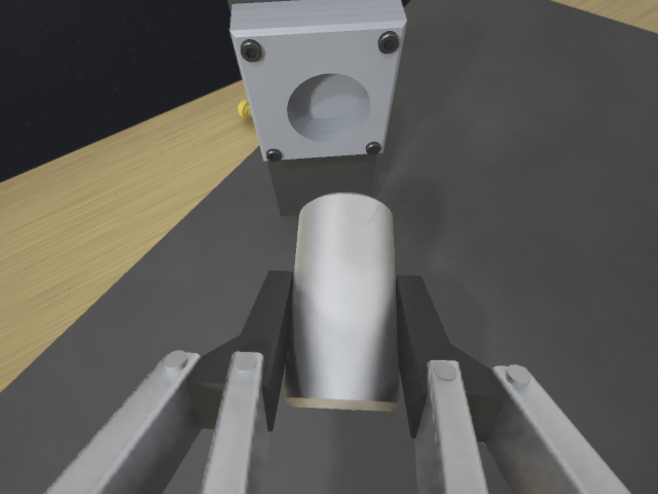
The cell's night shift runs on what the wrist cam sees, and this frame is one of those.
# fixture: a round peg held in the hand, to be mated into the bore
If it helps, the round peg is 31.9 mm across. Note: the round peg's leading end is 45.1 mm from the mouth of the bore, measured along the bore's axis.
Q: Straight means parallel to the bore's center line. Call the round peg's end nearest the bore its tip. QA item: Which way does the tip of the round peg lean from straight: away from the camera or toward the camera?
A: The tip leans 2° toward the camera.

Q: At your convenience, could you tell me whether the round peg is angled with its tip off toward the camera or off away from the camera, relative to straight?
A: Toward

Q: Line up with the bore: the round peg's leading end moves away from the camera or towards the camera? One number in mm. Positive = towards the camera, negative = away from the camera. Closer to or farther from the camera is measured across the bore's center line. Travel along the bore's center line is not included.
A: 5.6

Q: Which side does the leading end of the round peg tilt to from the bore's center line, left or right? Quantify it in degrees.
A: Right, 7°

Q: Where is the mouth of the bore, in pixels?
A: (329, 111)

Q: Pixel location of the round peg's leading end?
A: (345, 215)

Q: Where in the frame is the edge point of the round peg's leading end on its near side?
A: (343, 192)

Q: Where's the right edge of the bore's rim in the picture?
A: (370, 105)

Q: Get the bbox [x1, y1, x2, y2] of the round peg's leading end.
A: [305, 192, 386, 233]

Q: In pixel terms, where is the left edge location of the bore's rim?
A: (287, 117)

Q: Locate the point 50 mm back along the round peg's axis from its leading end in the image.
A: (342, 367)

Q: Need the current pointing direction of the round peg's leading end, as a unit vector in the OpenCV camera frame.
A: [0.04, -0.90, 0.43]

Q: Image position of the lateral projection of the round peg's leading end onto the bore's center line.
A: (340, 206)

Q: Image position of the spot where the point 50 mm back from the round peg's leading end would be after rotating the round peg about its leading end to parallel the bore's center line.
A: (364, 365)

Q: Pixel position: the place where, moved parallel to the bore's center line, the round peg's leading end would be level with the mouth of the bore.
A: (334, 121)

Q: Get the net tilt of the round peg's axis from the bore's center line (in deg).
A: 7°
